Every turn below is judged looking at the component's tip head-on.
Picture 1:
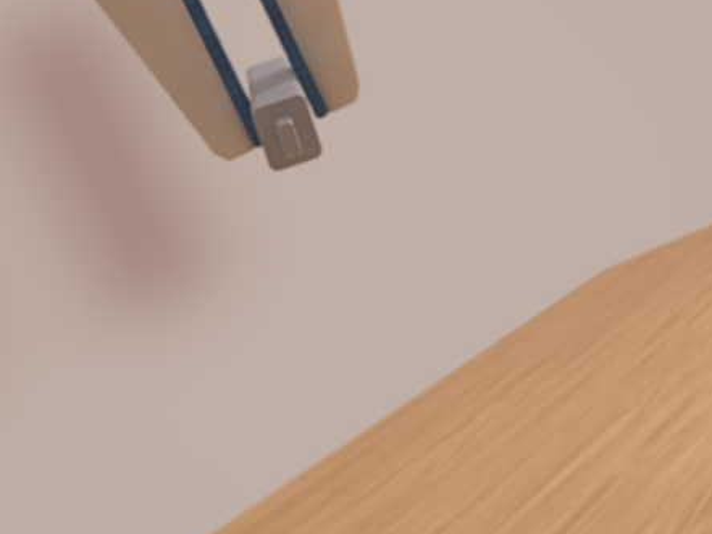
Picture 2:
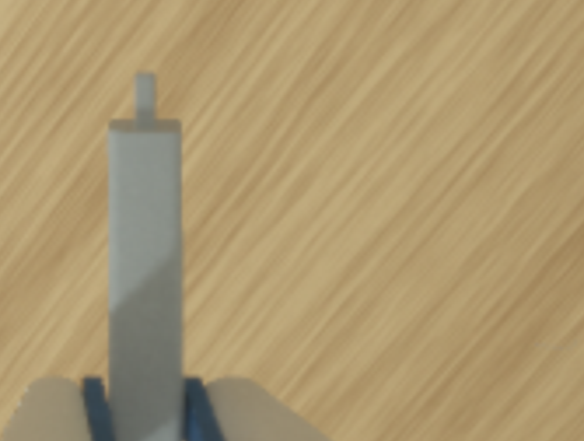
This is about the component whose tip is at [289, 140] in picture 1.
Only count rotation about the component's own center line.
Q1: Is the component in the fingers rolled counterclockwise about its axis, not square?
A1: No
